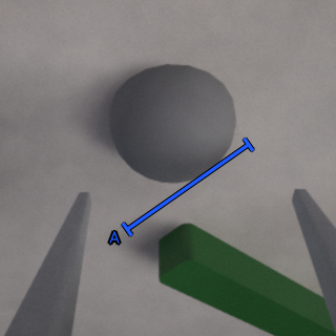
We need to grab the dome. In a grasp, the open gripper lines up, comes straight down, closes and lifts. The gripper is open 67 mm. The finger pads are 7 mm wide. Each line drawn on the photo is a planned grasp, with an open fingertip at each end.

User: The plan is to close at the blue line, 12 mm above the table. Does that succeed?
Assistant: No
